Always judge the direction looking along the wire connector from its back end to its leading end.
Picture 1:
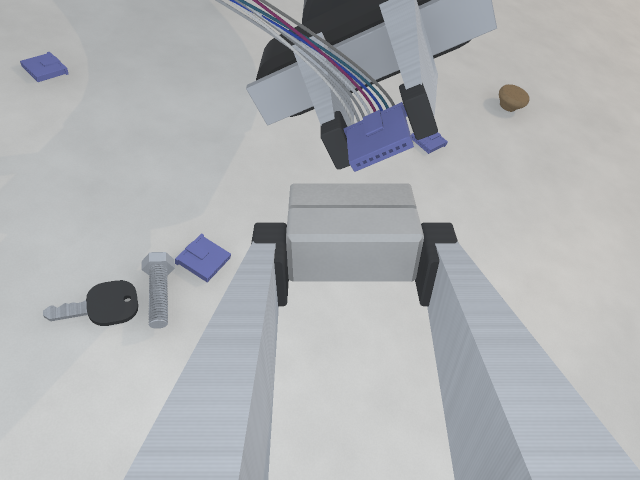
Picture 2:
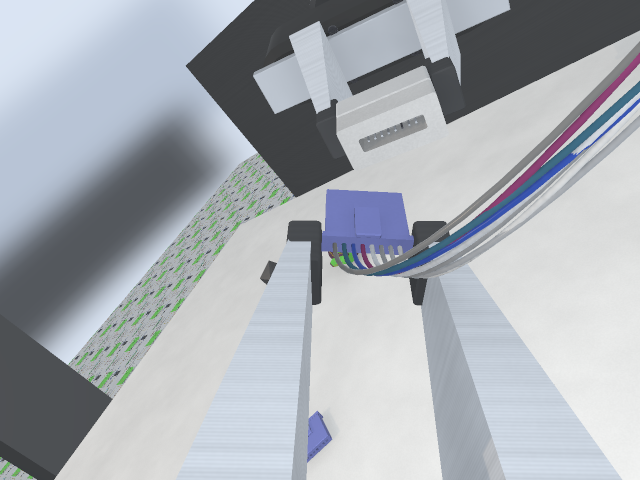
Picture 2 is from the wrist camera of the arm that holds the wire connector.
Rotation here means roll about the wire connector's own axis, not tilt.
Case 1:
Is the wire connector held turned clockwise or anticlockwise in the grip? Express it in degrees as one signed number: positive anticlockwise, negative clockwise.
-3
